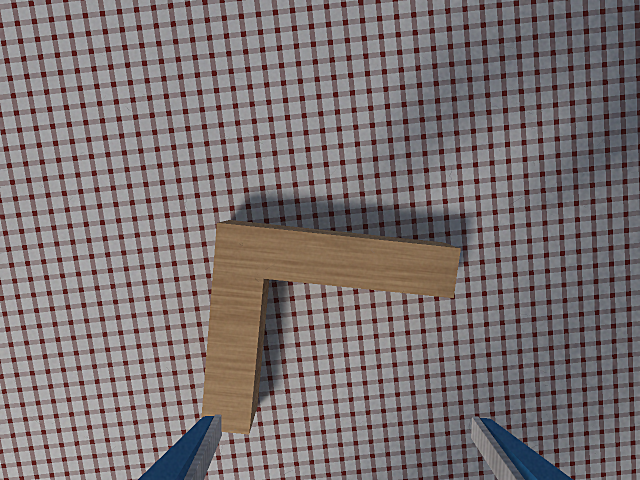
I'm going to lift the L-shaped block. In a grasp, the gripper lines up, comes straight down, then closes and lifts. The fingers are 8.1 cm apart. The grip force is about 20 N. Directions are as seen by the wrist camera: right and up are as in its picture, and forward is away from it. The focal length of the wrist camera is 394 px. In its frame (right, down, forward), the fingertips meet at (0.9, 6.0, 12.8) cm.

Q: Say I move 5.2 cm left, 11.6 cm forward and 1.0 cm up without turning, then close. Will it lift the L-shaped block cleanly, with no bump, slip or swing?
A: Yes.

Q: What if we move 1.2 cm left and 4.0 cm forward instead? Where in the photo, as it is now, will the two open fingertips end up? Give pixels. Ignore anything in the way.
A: (217, 380) and (406, 382)

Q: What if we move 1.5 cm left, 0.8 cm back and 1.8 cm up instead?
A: (167, 379) and (432, 381)

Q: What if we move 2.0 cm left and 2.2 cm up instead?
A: (161, 357) and (411, 359)

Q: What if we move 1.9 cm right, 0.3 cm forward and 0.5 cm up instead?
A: (281, 404) and (524, 406)
